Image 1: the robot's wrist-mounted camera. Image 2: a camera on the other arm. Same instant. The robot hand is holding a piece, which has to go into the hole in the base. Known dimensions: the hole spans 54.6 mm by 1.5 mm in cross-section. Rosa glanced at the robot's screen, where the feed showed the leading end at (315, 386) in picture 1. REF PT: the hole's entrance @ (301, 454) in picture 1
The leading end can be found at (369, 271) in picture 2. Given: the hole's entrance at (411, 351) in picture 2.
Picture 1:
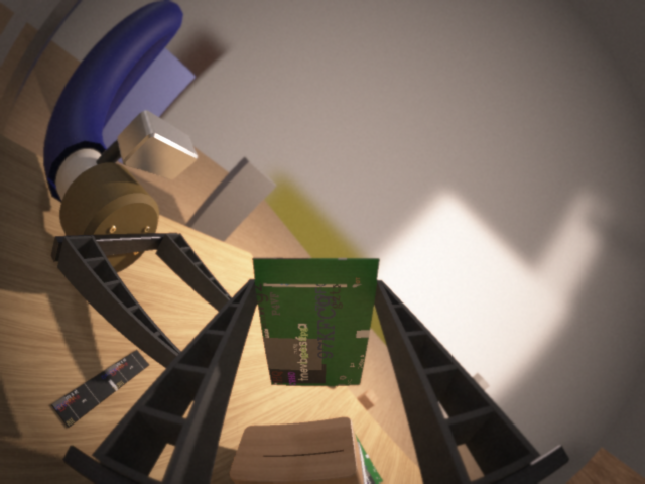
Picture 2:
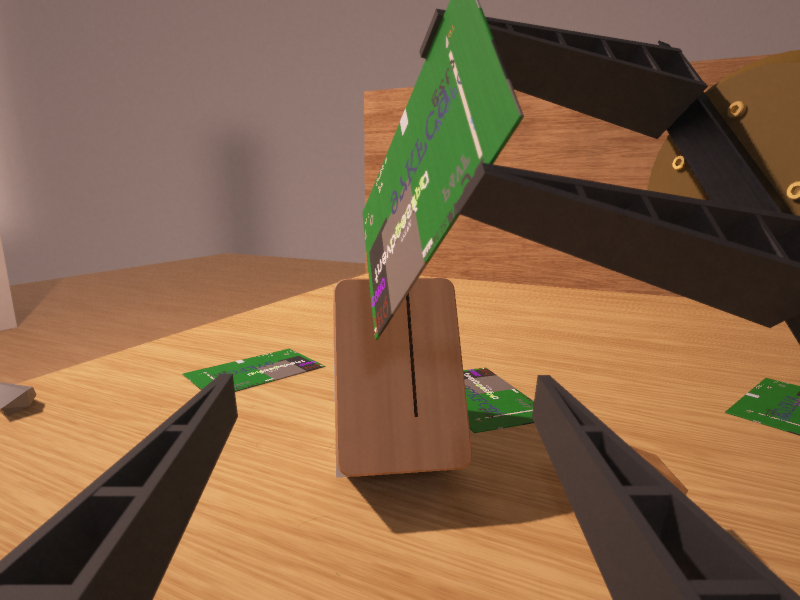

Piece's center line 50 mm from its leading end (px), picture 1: (315, 325)
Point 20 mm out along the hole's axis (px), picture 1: (293, 437)
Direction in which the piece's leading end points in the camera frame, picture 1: [-0.02, 0.93, 0.36]
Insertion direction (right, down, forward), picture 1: [0.22, 0.97, 0.11]
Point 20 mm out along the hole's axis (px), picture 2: (418, 340)
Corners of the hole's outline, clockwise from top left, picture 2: (405, 293), (409, 293), (417, 414), (414, 414)
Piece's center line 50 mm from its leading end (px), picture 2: (423, 163)
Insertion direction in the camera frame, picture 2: [-0.11, 0.32, 0.94]
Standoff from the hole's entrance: 44.7 mm
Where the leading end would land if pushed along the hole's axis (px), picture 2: (363, 310)
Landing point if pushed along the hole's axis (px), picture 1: (330, 430)

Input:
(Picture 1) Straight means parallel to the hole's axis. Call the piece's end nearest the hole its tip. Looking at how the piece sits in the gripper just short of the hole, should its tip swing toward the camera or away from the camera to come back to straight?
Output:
Its tip should swing 18° toward the camera.

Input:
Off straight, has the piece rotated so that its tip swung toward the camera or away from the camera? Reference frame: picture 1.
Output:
Away from the camera

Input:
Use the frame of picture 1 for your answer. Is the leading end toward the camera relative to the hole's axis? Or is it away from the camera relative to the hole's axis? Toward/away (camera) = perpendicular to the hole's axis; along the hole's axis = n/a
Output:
Away

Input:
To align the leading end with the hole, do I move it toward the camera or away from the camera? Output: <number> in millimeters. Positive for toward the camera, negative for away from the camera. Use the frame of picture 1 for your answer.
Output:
13.1

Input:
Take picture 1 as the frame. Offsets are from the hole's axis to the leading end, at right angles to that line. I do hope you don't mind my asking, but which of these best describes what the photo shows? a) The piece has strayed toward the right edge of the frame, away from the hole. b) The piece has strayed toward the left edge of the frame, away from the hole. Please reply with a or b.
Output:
a
